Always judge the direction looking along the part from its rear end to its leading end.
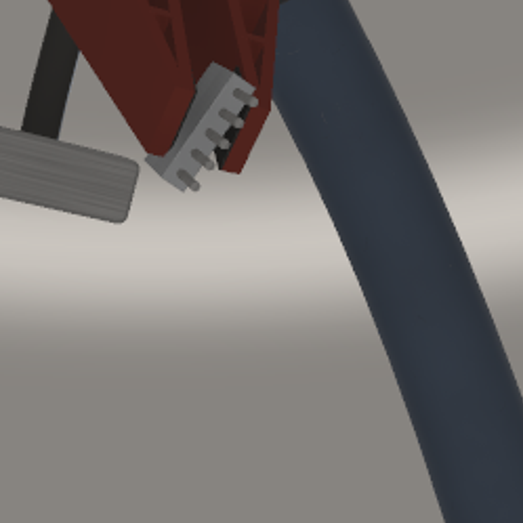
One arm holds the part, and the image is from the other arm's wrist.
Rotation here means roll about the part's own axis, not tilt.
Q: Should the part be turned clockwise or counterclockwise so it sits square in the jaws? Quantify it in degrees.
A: clockwise, 20°
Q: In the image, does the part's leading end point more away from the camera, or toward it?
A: toward
